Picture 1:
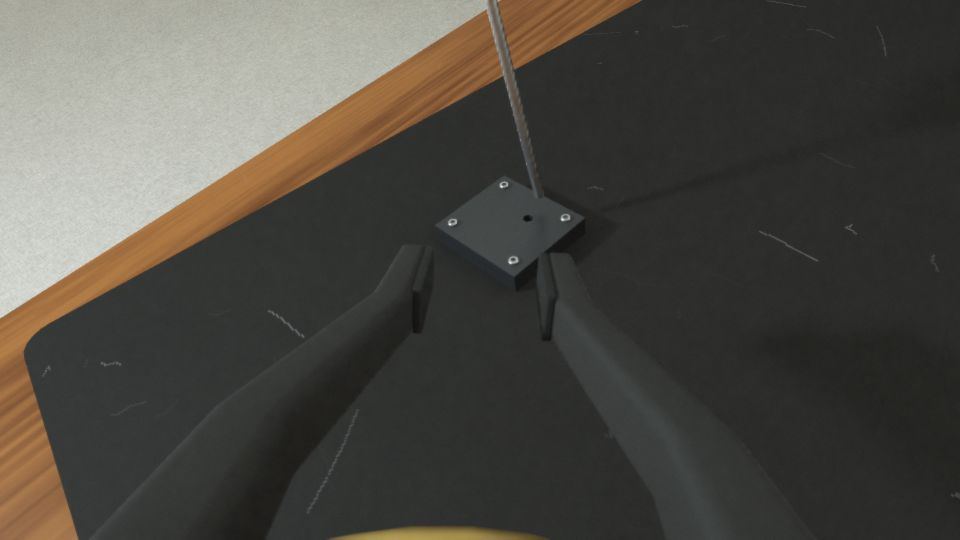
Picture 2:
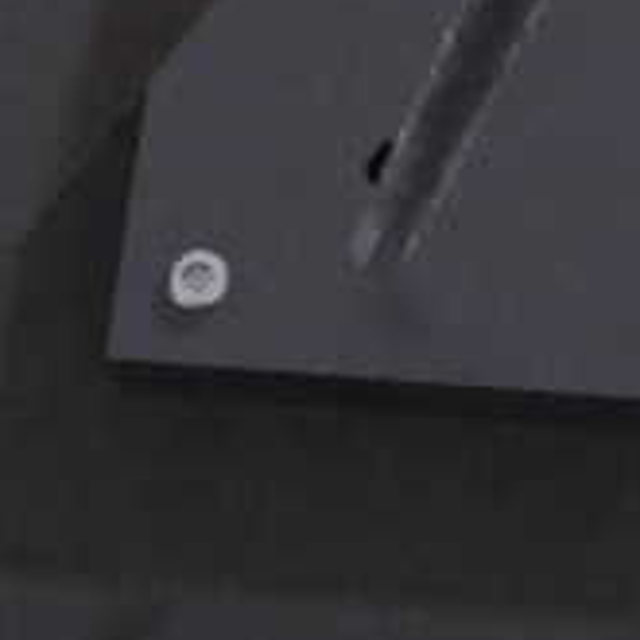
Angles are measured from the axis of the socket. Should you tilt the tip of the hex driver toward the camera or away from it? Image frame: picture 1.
away
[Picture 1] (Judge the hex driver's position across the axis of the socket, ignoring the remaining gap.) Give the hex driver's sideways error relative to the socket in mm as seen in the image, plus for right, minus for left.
+5 mm
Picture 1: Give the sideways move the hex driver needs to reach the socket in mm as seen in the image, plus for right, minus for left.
-5 mm
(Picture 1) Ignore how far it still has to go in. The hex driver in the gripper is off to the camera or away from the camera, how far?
Away from the camera, 6 mm.
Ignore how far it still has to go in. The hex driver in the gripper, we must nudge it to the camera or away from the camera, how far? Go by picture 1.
To the camera, 6 mm.
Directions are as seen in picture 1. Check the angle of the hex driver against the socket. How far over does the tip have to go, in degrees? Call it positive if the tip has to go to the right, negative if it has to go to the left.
-9°
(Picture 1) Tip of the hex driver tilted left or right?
Right
